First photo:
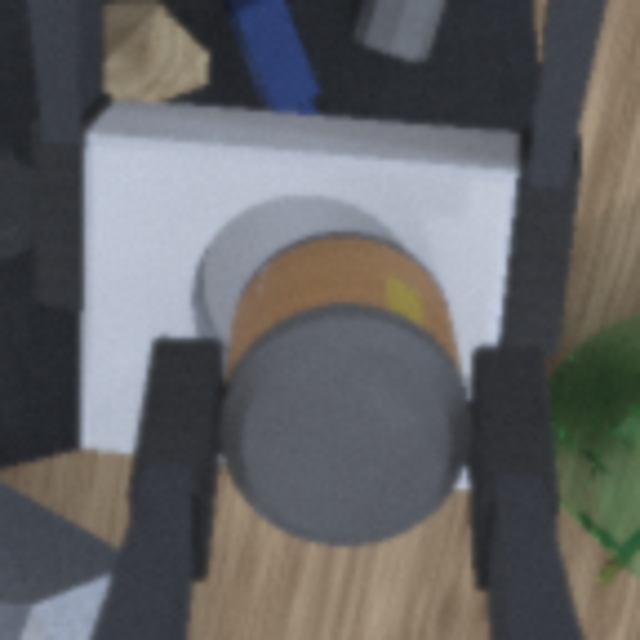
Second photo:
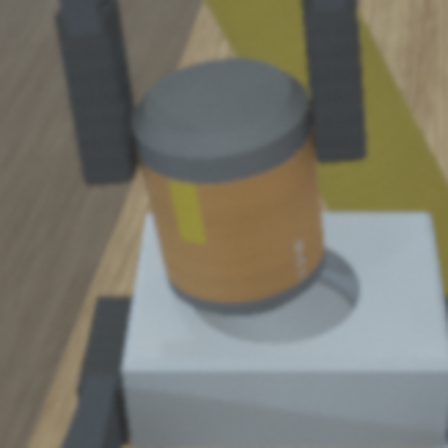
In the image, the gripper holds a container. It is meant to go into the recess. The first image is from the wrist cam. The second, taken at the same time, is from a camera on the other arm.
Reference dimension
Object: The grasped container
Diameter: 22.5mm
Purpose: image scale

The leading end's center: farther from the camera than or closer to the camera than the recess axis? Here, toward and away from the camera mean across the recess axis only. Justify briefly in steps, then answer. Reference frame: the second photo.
The second photo: leading end at (247, 273), recess at (274, 287)
The first photo: leading end at (341, 330), recess at (307, 308)
Let g be the gap along the axis, d the offset away from the second photo's camera, and s the offset to the right in the second photo
s ≈ -3.7 mm
In the second photo it looks 1.9 mm out along the axis: 0.78 g + 0.63 d + 0.01 s = 1.9
In the first photo it looks 1.0 mm out along the axis: 0.35 g + 0.9 d + 0.25 s = 1.0
Solving: g = 1.1 mm, d = 1.7 mm
Final answer: Farther
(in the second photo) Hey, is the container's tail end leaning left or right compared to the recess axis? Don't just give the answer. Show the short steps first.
Leading end at (247, 273)
20 mm back along its center line: (227, 152)
If it were straight, that would be at (244, 151)
The difference has a component of 17.0 px left
At about 7.75 px/mm, that's 17.0 / 7.75 = 2.2 mm
Its tail end leans asin(2.2 / 20) = 6° that way, so its leading end points right
Final answer: Left
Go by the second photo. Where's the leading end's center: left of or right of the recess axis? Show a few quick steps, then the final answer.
Leading end at (247, 273), recess at (274, 287)
Gap along the axis ≈ 1.1 mm
Pushed straight in, it lands at (248, 280)
Its miss has a component of 26.5 px left
Scale that way ≈ 7.1 px/mm
Offset = 26.5 / 7.1 = 3.7 mm
Final answer: Left
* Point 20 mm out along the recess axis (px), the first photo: (282, 380)
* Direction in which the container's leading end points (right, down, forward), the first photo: [0.03, -0.41, 0.91]
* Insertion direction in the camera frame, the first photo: [0.14, -0.40, 0.90]
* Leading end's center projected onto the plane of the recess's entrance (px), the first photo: (342, 326)
